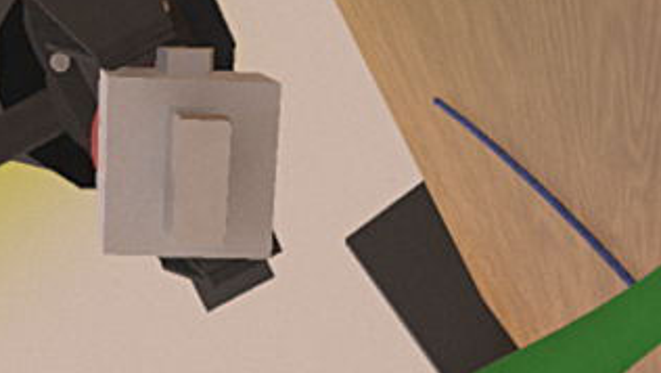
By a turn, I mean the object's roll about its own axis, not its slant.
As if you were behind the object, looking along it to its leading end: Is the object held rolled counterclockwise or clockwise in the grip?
Counterclockwise
